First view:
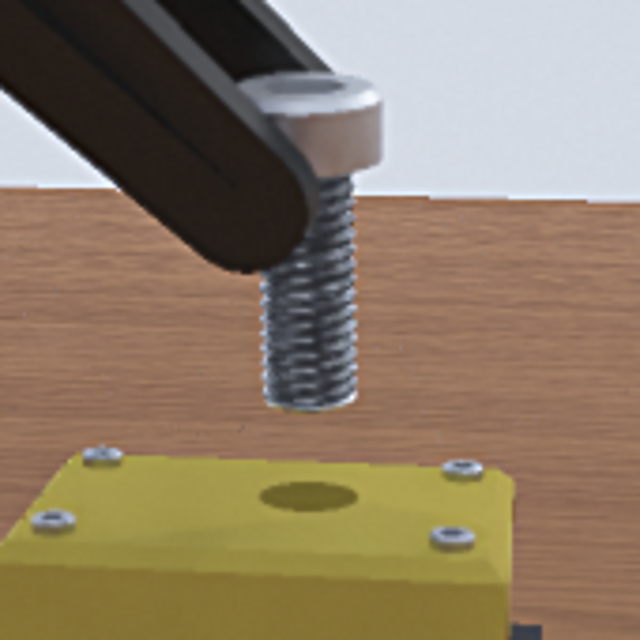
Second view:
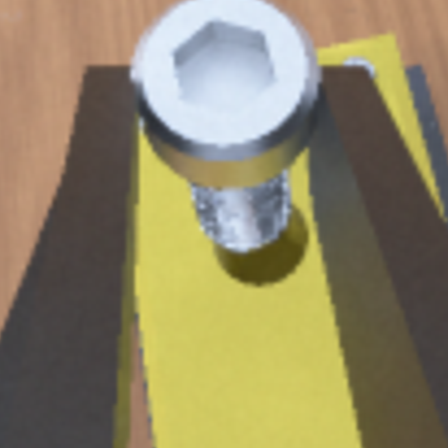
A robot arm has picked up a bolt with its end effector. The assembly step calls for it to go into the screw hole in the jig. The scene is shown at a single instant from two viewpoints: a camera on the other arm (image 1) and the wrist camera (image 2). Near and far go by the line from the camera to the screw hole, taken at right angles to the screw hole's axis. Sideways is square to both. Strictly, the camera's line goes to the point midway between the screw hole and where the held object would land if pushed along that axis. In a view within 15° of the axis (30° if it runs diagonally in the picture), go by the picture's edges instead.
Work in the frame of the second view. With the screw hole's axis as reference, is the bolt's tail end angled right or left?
right
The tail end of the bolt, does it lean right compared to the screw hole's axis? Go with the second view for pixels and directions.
yes
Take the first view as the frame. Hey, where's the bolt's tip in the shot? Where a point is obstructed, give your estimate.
(309, 398)
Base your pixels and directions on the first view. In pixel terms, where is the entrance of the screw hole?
(308, 496)
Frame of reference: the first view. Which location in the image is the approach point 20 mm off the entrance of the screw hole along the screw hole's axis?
(309, 309)
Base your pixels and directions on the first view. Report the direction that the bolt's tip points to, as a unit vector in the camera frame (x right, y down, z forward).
[0.02, 0.93, 0.36]
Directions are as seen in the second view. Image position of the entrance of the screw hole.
(259, 236)
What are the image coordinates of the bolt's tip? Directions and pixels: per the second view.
(243, 204)
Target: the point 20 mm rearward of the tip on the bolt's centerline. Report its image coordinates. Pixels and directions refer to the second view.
(232, 127)
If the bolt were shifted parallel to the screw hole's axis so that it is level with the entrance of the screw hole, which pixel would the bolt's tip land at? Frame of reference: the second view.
(257, 237)
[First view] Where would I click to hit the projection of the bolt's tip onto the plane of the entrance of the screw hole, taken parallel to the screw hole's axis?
(309, 495)
